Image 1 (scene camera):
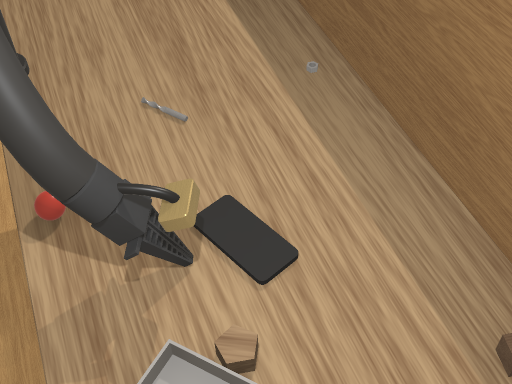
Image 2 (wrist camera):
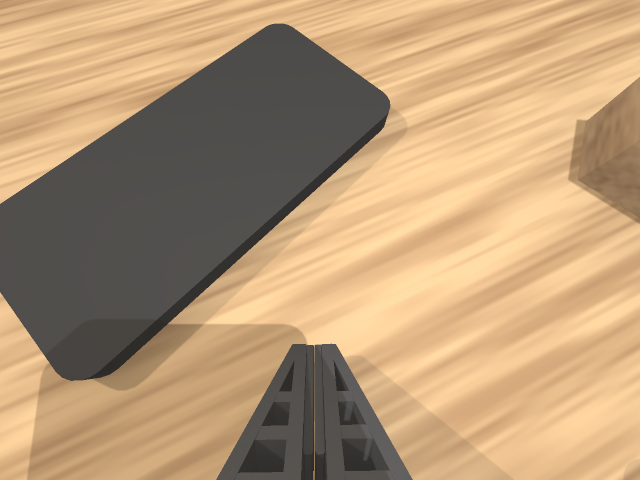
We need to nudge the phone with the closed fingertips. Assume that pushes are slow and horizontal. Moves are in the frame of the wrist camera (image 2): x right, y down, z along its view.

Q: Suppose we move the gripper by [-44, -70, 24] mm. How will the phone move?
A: It slides along with almost no turn.

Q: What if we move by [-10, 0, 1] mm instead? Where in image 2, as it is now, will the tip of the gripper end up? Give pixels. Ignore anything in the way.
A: [282, 361]

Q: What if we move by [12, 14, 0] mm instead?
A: [351, 404]
